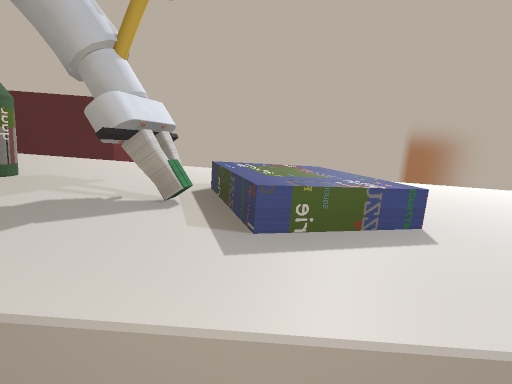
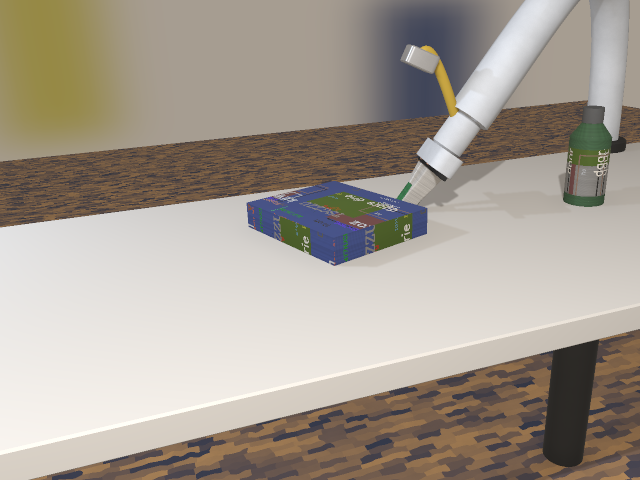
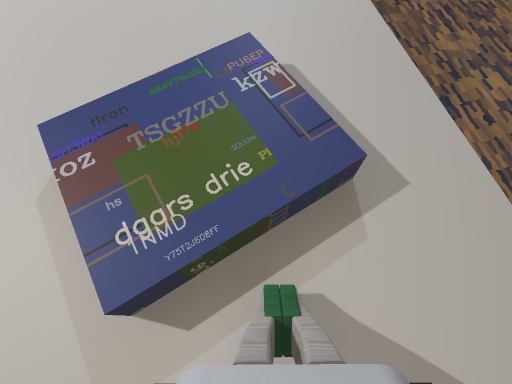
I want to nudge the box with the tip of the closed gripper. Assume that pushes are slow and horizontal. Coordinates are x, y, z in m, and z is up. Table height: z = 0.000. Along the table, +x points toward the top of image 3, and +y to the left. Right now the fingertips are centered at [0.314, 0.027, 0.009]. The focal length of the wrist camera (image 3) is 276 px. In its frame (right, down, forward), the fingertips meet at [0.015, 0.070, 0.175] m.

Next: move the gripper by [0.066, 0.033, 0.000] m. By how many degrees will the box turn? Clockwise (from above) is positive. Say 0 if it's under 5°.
0

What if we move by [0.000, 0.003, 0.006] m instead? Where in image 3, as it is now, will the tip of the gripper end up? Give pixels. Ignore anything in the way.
[275, 302]

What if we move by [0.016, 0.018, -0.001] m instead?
[251, 276]

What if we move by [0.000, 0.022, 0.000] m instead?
[243, 302]

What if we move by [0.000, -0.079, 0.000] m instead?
[405, 302]
